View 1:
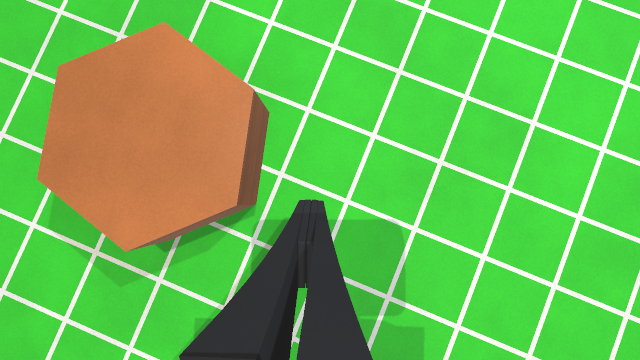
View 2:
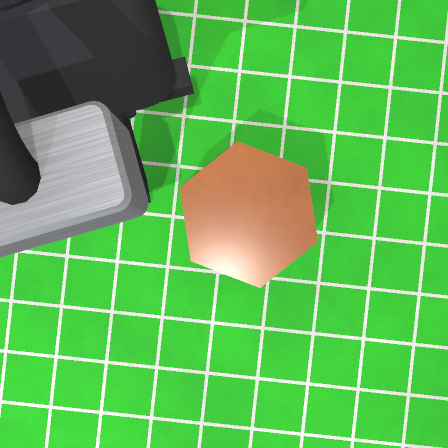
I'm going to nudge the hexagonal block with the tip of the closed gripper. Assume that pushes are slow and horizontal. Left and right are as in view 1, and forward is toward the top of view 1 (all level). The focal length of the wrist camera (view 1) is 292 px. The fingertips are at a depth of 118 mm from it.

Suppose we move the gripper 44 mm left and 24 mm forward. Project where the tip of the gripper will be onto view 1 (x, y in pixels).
(205, 160)

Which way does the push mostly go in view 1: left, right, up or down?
left

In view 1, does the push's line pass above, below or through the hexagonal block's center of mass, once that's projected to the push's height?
Through it

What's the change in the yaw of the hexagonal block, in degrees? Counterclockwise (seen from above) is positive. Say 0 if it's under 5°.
0

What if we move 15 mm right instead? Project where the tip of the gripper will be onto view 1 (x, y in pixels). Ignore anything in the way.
(349, 218)

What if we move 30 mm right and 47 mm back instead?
(388, 340)

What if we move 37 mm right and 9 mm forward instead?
(401, 195)
